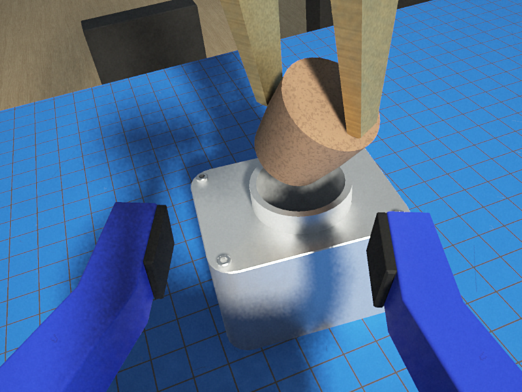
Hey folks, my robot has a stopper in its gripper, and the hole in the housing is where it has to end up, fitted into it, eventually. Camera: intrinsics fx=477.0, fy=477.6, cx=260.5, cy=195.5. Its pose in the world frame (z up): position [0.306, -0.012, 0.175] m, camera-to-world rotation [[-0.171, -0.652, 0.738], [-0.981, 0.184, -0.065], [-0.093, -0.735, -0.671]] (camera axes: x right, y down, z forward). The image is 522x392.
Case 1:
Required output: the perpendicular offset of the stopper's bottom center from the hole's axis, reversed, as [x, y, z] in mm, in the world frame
[-3.7, -2.1, 0.0]
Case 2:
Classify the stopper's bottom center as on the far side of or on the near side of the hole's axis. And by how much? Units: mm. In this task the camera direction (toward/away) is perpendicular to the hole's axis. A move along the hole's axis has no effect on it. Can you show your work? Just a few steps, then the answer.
Bottom at [291, 150], hole at [300, 180]
Gap along the axis ≈ 11.5 mm
Pushed straight in, it lands at [292, 175]
Its miss has a component of 5.6 px to the far side
Scale that way ≈ 1.73 px/mm
Offset = 5.6 / 1.73 = 3.2 mm
Final answer: far side, 3.2 mm
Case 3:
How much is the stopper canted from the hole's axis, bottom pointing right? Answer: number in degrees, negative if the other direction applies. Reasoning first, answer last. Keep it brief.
Bottom at [291, 150]
30 mm back along its center line: [332, 102]
If it were straight, that would be at [286, 75]
The difference has a component of 43.9 px right
At about 3.21 px/mm, that's 43.9 / 3.21 = 13.7 mm
Its top leans asin(13.7 / 30) = 27° that way, so its bottom points left
Final answer: -27
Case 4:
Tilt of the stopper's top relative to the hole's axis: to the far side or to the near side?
near side
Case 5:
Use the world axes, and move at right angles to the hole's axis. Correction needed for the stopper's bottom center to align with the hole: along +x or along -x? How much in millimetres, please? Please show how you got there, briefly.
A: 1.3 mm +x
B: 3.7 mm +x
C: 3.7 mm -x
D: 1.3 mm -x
Move right ≈ 2.8 mm, along [-0.19, -0.98, 0.00]
Move to the far side ≈ -3.2 mm, along [0.98, -0.19, 0.00]
x: 2.8 × -0.19 + -3.2 × 0.98 = -3.7 mm
Final answer: C
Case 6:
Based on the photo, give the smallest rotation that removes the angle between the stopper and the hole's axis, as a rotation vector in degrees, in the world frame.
[-23, 25, 0]
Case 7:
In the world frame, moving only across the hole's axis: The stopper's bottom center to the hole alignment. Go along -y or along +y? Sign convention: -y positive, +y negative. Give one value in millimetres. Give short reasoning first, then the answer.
Move right ≈ 2.8 mm, along [-0.19, -0.98, 0.00]
Move to the far side ≈ -3.2 mm, along [0.98, -0.19, 0.00]
y: 2.8 × -0.98 + -3.2 × -0.19 = -2.1 mm
Final answer: 2.1
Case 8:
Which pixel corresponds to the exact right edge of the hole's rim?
[345, 177]
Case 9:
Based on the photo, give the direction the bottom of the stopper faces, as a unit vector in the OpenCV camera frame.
[-0.37, 0.41, 0.83]
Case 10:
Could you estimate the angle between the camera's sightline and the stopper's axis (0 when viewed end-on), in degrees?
40°
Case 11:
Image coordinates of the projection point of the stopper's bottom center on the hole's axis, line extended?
[299, 155]
